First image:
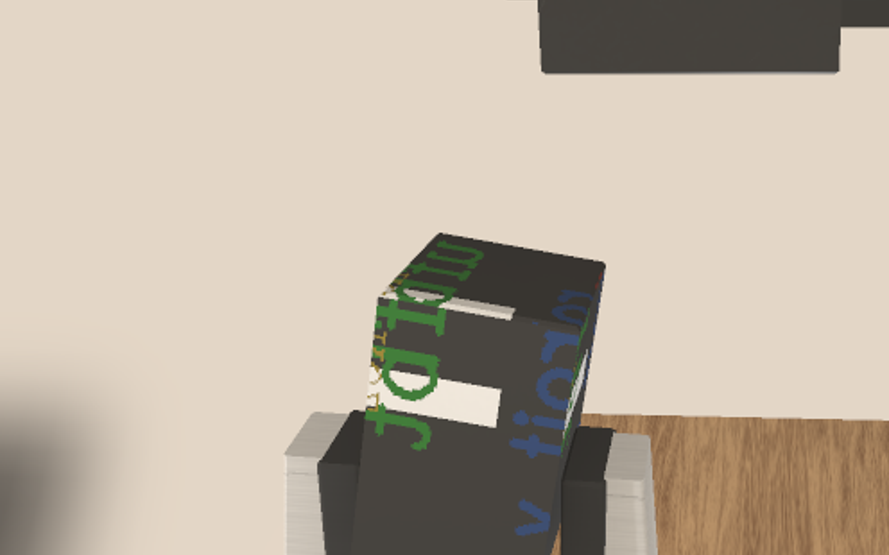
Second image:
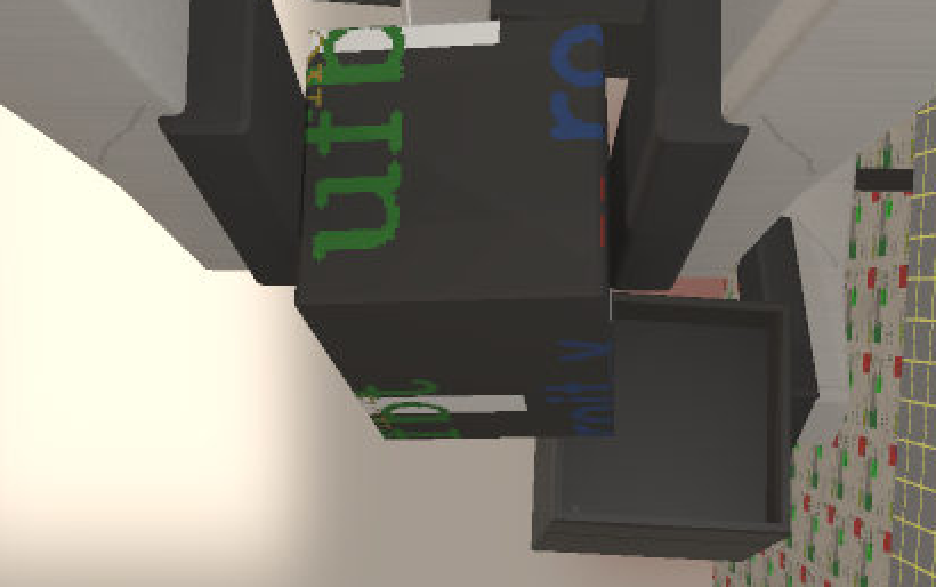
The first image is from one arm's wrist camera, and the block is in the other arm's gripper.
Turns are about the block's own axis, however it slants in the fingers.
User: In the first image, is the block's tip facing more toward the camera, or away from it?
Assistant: Toward

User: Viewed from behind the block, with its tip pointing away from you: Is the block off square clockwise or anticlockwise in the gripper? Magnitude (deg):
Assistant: 0.0°

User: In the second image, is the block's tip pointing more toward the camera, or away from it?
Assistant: Away

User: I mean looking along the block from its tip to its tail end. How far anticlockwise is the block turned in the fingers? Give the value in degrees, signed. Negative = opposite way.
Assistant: 0.0

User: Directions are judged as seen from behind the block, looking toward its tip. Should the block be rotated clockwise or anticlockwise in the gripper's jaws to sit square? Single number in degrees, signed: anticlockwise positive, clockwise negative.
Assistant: 0.0
